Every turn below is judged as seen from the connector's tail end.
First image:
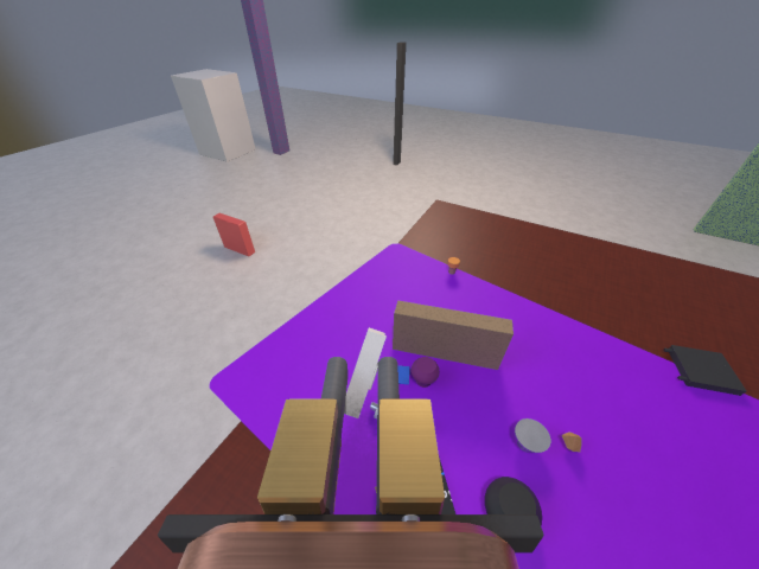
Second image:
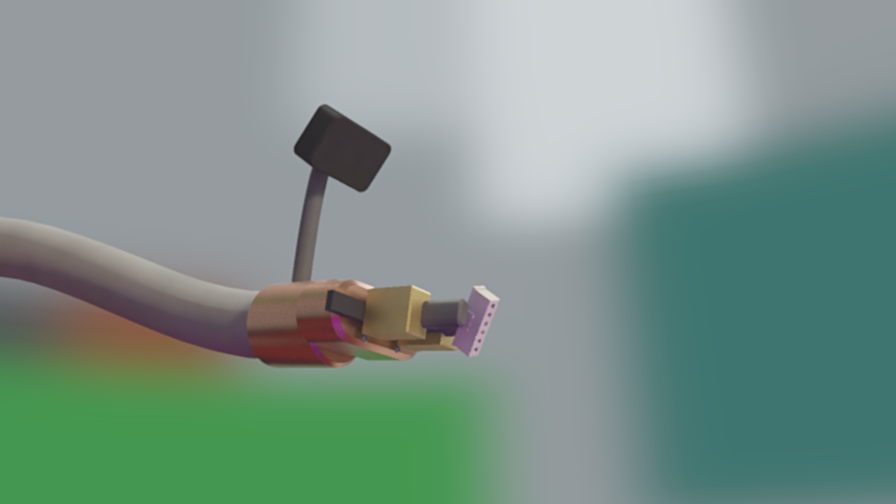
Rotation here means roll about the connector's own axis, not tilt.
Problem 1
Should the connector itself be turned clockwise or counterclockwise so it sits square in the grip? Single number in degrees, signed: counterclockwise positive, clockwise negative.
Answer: 19

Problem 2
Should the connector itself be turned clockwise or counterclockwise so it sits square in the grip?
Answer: counterclockwise

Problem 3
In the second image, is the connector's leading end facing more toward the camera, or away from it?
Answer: toward
